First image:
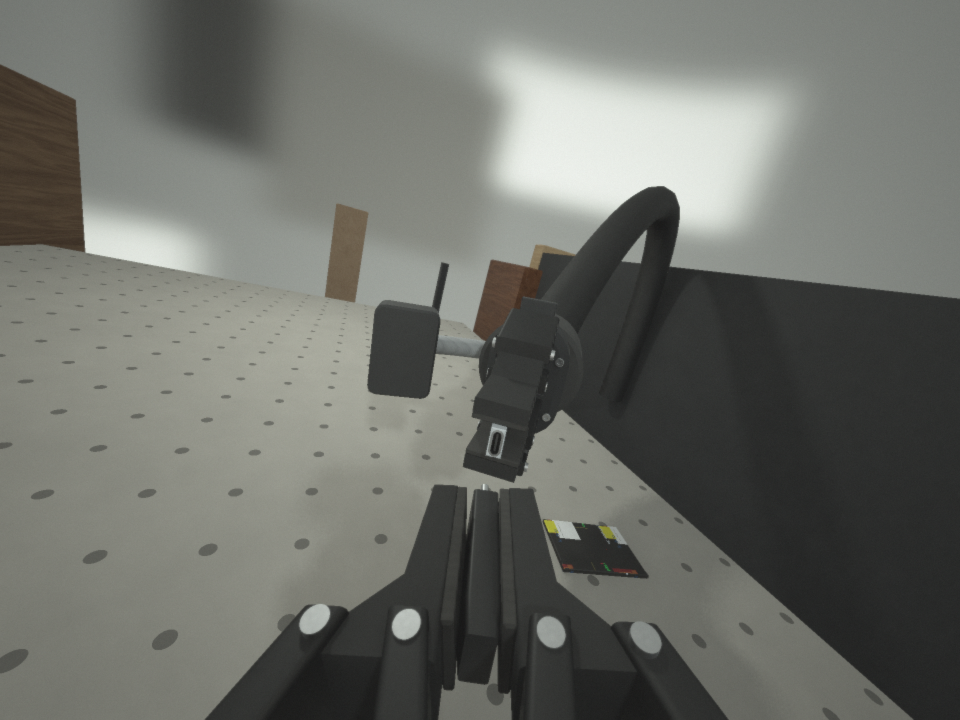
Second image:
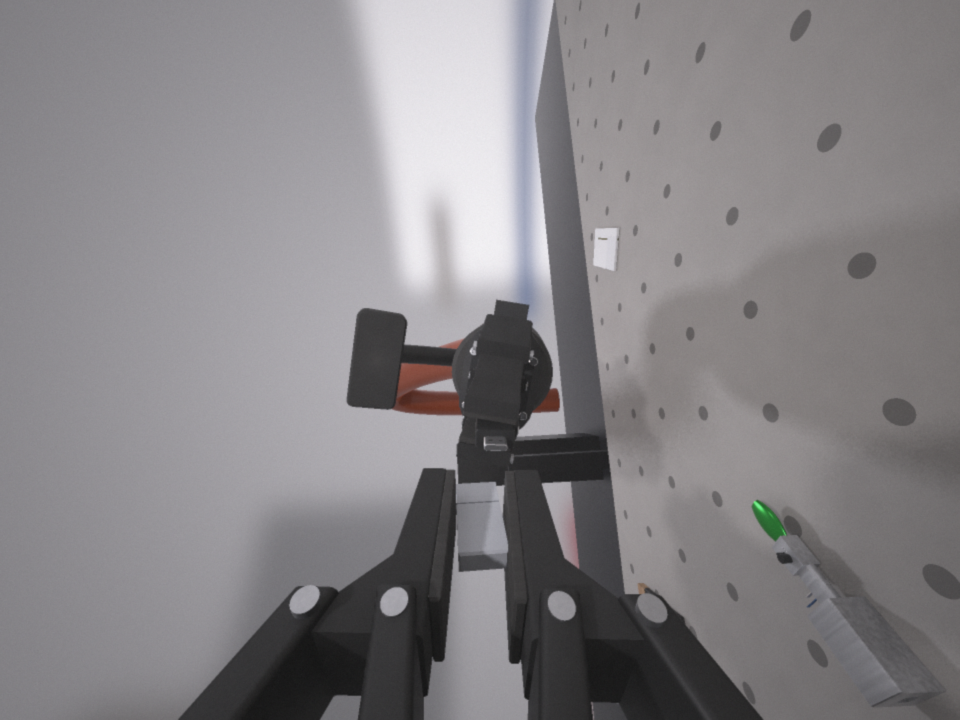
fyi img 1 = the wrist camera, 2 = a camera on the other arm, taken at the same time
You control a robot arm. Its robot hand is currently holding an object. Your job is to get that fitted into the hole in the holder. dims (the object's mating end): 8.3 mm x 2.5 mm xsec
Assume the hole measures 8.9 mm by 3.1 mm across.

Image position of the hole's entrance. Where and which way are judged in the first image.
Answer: (495, 443)

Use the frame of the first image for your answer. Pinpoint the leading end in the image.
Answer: (483, 494)

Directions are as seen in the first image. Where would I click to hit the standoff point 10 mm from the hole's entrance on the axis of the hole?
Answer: (493, 455)

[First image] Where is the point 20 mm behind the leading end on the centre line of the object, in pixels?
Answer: (481, 546)

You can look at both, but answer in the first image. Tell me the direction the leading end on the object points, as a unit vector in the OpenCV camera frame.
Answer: [0.03, -0.28, 0.96]

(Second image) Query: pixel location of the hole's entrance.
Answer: (475, 490)

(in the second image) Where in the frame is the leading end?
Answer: (495, 447)

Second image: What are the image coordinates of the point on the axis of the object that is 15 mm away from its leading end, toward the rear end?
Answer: (494, 430)

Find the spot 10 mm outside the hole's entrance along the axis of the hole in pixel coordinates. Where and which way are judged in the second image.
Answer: (473, 468)

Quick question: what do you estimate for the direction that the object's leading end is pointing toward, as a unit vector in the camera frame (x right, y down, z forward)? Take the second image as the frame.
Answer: [-0.01, 0.20, -0.98]

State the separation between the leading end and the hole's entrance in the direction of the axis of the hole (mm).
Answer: 20.4

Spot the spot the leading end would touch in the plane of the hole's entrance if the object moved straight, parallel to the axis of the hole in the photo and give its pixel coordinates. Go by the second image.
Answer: (505, 486)

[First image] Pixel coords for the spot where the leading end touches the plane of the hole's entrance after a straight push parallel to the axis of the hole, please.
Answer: (489, 464)

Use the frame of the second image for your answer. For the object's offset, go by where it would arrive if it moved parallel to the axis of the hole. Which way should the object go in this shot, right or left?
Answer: It should go left.

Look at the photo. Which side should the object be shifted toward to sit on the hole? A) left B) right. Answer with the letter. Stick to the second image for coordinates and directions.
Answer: A

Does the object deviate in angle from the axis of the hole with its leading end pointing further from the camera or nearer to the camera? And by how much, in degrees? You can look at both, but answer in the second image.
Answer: 8° nearer

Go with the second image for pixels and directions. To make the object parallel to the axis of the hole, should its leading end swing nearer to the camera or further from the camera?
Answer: Further

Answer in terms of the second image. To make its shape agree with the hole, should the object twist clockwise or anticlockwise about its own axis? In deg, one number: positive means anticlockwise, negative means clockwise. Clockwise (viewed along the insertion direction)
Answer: -2

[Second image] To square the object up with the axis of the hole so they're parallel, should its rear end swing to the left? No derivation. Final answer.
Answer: Yes

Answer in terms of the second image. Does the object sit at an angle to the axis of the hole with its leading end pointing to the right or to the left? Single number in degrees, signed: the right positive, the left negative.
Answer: -5

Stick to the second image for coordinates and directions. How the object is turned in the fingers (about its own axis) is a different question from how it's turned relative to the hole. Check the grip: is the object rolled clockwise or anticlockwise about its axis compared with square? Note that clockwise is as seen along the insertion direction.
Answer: Clockwise

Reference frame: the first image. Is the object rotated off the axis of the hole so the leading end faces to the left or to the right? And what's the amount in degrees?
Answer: 7° left
